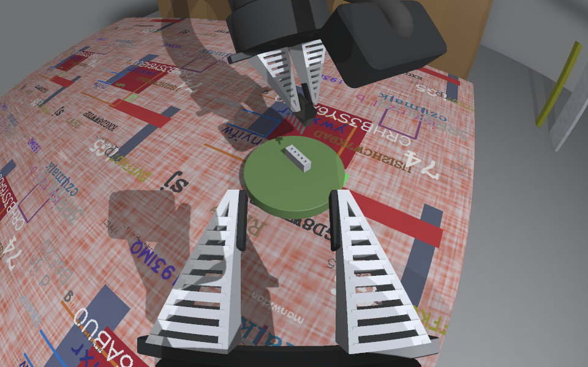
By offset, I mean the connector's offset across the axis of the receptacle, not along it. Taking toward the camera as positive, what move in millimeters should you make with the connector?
7.2 mm
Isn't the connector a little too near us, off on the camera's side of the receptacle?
No
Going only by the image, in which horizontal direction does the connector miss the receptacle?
Leftward
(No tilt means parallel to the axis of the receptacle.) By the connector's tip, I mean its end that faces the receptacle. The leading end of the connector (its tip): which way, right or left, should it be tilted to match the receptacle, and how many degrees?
Right, 20.4°
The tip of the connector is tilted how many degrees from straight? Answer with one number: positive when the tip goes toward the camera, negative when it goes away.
+6.0°
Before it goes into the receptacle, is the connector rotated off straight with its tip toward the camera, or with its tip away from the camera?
It's rotated with its tip toward the camera.
